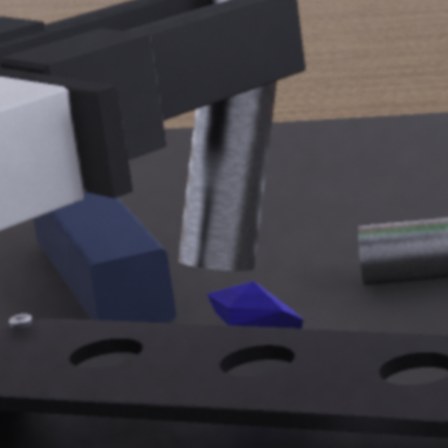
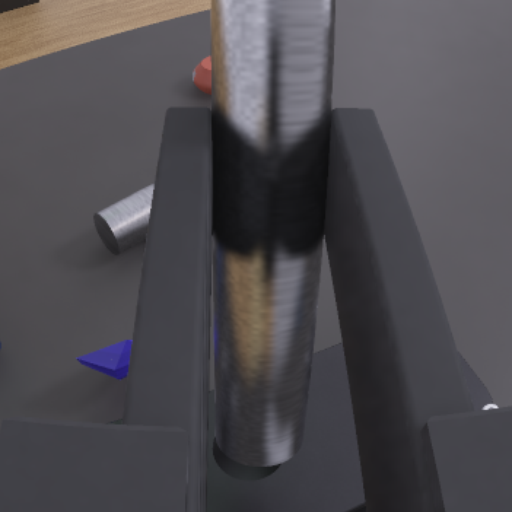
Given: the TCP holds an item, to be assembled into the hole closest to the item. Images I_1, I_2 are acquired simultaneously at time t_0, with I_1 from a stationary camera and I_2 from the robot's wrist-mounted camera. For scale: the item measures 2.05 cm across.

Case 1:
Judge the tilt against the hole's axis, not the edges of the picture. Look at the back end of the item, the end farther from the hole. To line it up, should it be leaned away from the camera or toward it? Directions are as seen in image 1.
Toward it
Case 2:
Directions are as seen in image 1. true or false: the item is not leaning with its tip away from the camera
true
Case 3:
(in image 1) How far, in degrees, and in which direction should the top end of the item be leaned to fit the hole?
15° to the left
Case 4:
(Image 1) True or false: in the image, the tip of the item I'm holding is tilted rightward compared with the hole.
False
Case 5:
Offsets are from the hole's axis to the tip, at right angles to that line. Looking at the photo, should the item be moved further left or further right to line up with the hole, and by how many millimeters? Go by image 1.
Further right, 7.3 mm
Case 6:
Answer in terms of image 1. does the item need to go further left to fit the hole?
no
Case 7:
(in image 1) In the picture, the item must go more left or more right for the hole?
More right
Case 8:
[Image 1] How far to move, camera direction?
7.6 mm away from the camera.
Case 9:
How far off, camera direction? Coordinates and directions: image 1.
7.6 mm too close to the camera.
